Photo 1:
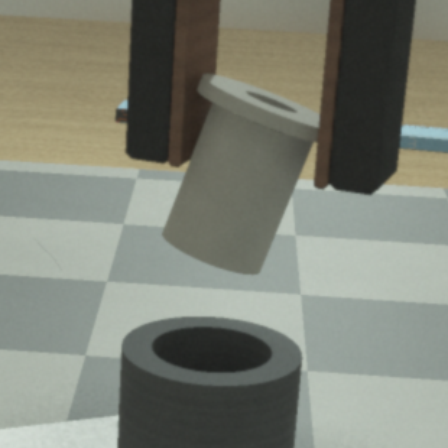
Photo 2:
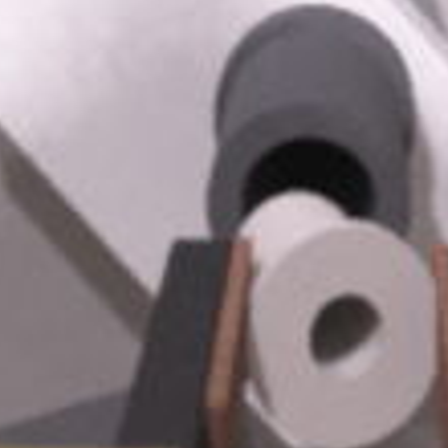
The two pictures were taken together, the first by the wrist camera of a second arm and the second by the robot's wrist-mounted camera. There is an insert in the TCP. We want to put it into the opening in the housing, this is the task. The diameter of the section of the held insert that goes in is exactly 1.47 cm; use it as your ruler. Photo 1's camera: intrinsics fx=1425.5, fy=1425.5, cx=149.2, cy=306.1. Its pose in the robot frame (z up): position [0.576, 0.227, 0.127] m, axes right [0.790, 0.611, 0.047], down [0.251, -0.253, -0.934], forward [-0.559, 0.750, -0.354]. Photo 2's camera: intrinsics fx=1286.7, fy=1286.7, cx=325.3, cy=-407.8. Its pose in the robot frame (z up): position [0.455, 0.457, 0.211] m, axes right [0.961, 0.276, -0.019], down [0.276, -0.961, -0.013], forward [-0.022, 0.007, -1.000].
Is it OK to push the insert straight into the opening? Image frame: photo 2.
No. Swing the insert's back end 15° left and 11° farther from the camera, pivoting on its tip. Shift the insert 1 mm right. Then guide it straight in.
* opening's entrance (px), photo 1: (211, 349)
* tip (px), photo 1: (211, 251)
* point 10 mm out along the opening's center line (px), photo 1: (216, 283)
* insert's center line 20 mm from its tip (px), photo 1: (264, 118)
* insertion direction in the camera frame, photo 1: [-0.05, 0.93, 0.35]
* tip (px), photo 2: (295, 262)
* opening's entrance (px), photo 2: (308, 205)
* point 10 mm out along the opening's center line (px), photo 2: (305, 245)
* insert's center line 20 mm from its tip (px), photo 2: (340, 327)
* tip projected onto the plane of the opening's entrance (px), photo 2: (299, 204)
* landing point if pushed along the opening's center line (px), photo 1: (205, 347)
